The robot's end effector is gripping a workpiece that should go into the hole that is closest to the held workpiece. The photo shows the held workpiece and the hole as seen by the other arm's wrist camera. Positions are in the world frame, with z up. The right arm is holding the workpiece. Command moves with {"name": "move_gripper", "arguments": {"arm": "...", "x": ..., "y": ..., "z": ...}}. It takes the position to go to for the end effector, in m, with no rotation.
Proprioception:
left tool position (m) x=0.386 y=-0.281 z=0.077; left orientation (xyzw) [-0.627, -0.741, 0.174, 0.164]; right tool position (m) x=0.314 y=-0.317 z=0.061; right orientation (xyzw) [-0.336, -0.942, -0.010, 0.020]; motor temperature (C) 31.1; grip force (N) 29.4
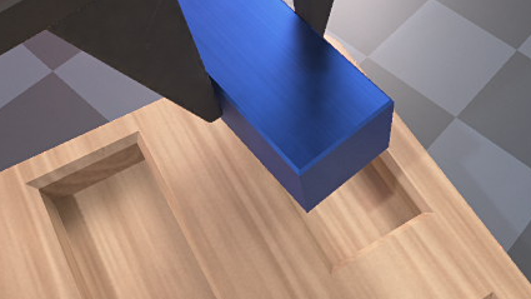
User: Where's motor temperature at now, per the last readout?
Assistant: 31.1 C
